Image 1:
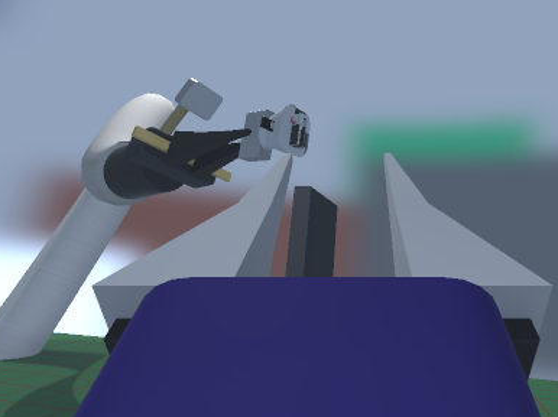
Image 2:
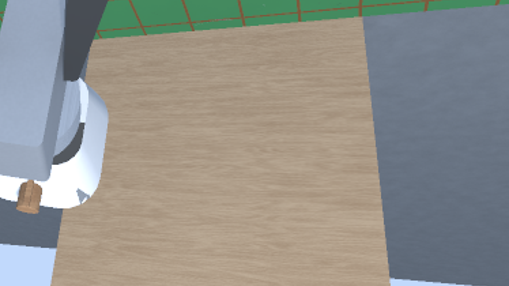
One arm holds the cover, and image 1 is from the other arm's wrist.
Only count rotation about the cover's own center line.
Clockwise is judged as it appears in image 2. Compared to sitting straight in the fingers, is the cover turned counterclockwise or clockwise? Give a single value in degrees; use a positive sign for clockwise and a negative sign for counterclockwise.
10
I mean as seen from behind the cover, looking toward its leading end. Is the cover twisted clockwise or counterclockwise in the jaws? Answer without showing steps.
Clockwise
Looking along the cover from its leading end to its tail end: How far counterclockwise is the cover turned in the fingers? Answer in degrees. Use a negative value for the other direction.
10
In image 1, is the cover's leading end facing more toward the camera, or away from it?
Toward
